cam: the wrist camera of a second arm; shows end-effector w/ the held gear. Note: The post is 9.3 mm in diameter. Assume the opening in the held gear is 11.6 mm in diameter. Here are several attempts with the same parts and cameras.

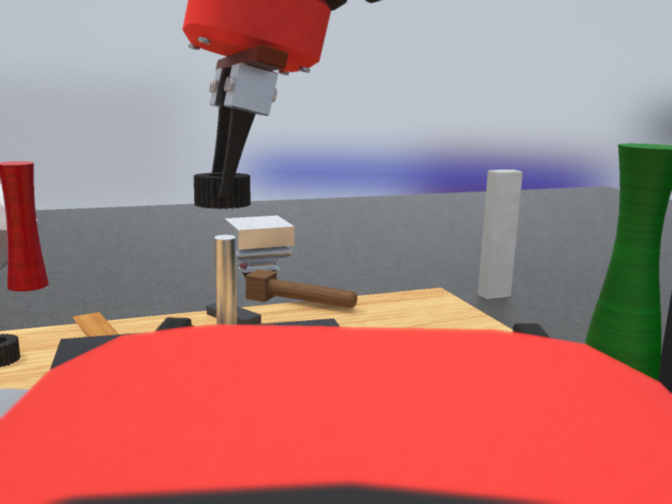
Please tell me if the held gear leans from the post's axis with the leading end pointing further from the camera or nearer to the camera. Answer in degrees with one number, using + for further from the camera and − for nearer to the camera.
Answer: -1.6

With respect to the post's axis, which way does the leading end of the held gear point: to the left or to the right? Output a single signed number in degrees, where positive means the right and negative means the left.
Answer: -0.1
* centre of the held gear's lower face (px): [222, 204]
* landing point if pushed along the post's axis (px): [223, 238]
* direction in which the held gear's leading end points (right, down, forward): [-0.02, 0.97, 0.23]

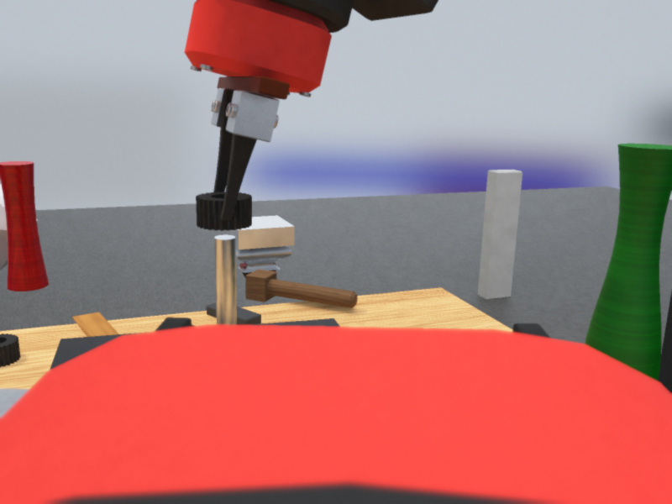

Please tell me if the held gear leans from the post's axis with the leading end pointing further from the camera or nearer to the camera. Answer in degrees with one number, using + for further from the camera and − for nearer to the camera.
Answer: 0.0

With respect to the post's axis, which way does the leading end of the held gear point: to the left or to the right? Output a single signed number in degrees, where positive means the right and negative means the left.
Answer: 0.0
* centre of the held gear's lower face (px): [224, 224]
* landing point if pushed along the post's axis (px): [224, 237]
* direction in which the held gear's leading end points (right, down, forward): [-0.02, 0.97, 0.25]

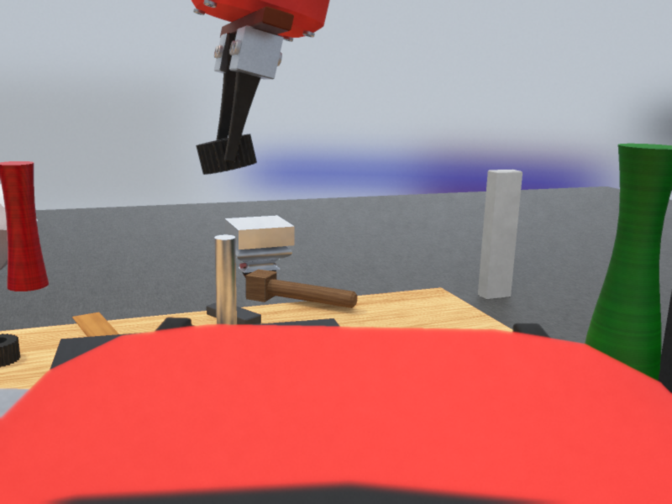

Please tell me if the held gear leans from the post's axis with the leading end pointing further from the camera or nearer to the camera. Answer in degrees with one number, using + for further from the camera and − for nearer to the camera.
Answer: -3.0

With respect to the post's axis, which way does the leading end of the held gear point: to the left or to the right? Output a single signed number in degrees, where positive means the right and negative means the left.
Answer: 12.4
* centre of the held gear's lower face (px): [230, 168]
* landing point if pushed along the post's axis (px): [231, 234]
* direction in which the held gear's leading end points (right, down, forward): [0.20, 0.95, 0.23]

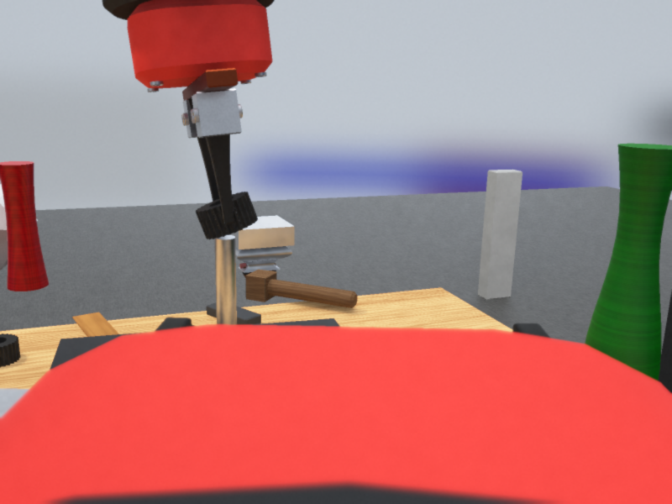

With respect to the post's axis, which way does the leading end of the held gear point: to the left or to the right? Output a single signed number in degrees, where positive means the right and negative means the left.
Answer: 19.8
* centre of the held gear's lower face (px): [232, 228]
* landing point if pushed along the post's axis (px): [232, 238]
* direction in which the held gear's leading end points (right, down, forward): [0.32, 0.91, 0.26]

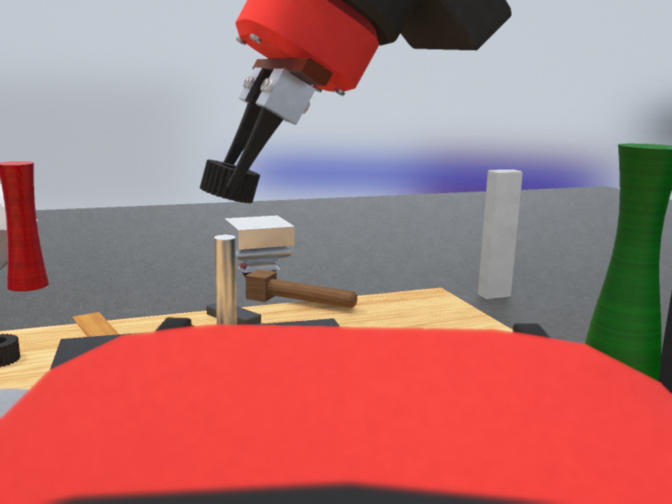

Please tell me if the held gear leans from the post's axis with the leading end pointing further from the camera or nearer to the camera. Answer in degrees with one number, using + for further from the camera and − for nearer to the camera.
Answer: -1.1

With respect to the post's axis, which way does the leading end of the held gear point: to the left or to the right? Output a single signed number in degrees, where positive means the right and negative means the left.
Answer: -16.0
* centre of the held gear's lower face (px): [226, 195]
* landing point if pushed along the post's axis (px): [227, 234]
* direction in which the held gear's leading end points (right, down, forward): [-0.29, 0.94, 0.18]

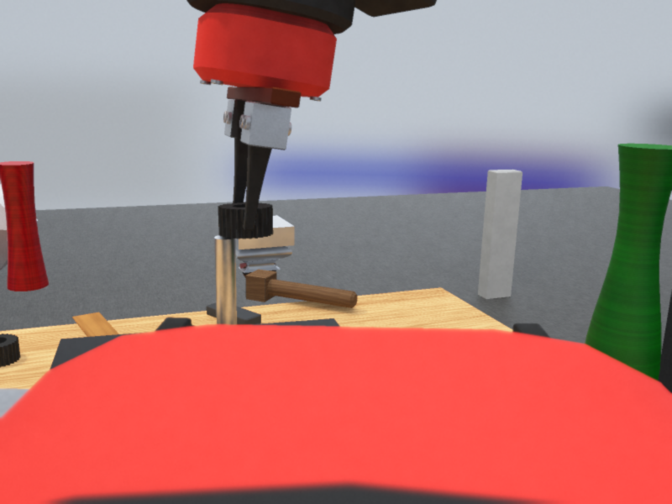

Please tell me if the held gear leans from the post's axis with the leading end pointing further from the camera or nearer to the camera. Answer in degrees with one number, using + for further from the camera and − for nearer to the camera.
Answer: -3.1

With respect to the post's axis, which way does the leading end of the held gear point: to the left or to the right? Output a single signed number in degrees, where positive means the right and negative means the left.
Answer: 0.8
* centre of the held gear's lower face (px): [246, 234]
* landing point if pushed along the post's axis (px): [246, 236]
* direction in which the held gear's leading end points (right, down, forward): [0.00, 0.98, 0.20]

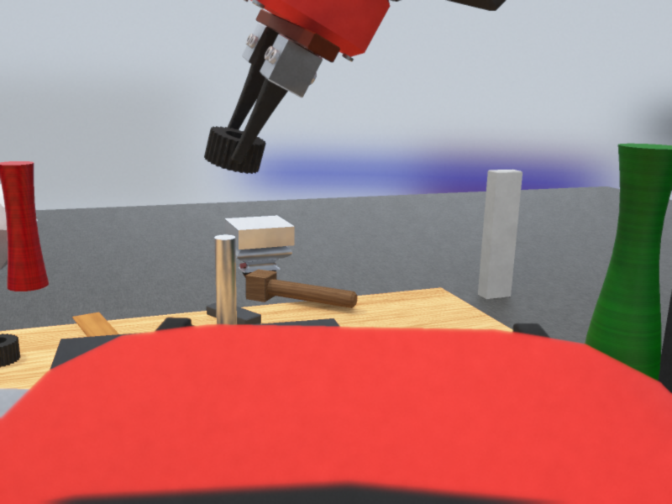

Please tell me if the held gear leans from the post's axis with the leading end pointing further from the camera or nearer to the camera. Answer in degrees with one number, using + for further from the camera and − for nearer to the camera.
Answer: 8.1

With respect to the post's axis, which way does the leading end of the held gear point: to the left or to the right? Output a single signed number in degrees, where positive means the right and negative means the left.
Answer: -14.2
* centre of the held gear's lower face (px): [231, 163]
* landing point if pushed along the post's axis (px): [233, 236]
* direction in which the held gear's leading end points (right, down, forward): [-0.29, 0.90, 0.33]

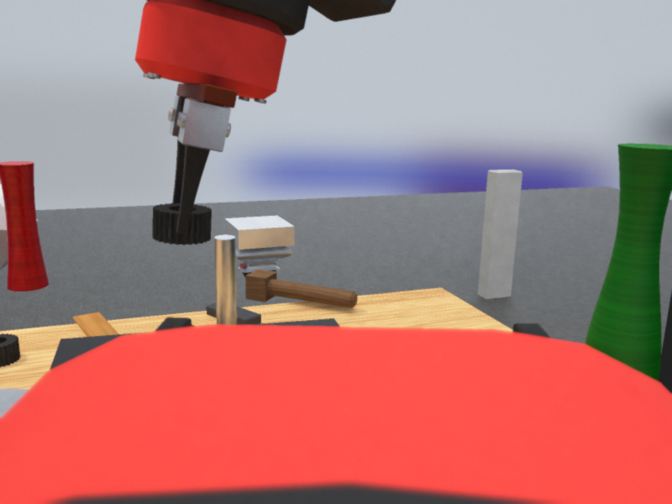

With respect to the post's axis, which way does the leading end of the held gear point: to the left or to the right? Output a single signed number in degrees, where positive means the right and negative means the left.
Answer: -3.4
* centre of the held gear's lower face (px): [181, 238]
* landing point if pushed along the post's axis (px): [182, 242]
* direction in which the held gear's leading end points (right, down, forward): [-0.08, 0.97, 0.25]
